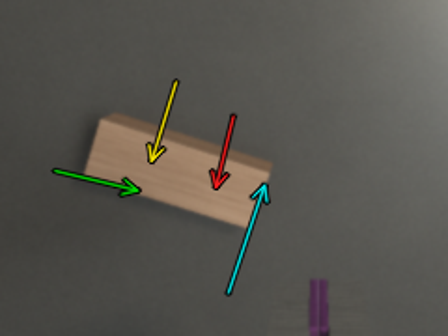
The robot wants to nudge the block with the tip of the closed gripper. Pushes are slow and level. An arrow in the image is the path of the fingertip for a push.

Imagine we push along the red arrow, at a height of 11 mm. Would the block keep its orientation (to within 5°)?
No
